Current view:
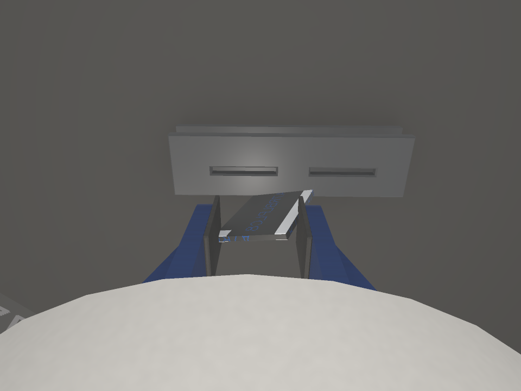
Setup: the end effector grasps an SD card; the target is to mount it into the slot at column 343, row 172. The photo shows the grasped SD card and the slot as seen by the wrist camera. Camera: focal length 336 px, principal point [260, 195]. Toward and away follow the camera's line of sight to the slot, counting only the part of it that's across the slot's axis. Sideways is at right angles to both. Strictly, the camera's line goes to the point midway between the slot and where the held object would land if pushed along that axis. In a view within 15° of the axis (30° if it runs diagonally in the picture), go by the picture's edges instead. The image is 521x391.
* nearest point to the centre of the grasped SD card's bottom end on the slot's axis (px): [346, 177]
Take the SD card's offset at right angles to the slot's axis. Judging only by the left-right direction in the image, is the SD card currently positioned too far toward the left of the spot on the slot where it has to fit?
Yes
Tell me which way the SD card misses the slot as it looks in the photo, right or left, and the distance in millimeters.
Left, 23.8 millimeters
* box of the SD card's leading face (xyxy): [253, 189, 314, 200]
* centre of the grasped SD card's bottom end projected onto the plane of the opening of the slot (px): [282, 189]
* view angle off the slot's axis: 25 deg
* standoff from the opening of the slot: 5.2 mm
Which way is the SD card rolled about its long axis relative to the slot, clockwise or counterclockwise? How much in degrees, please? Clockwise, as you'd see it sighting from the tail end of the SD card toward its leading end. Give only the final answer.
counterclockwise, 16 deg
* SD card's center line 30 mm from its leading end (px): [251, 234]
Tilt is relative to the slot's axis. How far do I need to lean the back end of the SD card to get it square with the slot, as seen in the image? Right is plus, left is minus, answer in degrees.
19°
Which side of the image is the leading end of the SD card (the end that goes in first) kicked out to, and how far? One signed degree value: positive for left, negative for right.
-19°
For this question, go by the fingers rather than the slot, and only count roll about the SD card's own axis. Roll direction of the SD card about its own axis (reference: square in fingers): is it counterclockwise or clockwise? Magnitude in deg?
counterclockwise, 16 deg
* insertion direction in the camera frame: [0.01, -0.43, 0.90]
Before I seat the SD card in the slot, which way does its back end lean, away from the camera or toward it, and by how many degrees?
Toward the camera, by 8 degrees.
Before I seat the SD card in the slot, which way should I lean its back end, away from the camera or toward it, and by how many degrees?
Away from the camera, by 8 degrees.
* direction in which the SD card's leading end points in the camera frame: [0.37, -0.39, 0.84]
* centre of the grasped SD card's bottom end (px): [282, 195]
